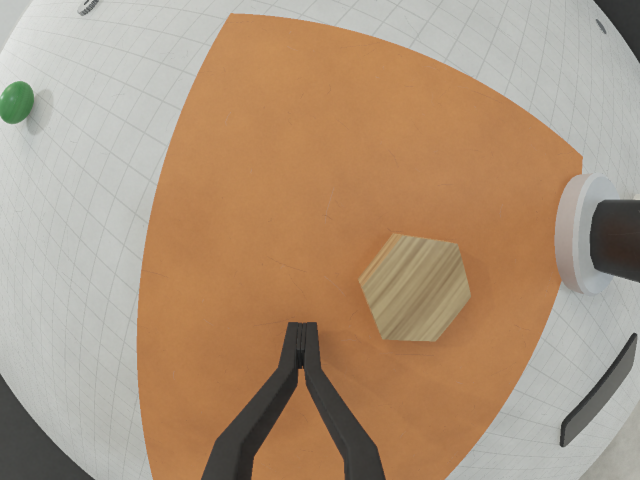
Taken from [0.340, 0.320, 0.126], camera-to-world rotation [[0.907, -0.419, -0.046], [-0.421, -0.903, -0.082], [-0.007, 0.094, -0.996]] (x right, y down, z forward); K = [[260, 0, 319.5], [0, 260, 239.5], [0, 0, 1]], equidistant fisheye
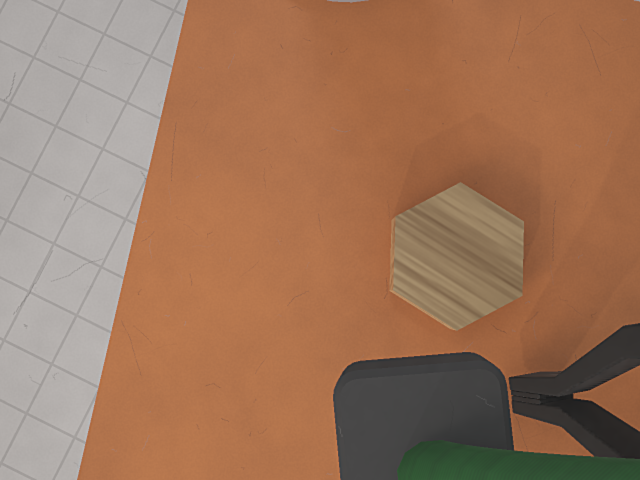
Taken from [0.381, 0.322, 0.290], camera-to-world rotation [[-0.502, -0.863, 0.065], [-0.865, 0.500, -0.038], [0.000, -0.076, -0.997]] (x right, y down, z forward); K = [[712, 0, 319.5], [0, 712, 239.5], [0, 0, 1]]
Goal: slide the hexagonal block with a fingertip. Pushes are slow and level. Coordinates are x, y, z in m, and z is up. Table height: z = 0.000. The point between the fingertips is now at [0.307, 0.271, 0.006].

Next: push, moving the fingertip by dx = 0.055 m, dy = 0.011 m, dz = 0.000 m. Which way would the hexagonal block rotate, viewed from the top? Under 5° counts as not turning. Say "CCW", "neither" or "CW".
CW

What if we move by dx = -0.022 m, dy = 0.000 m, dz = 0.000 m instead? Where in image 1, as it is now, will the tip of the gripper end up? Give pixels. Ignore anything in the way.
[265, 347]

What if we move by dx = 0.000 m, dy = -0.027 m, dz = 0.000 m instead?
[326, 373]
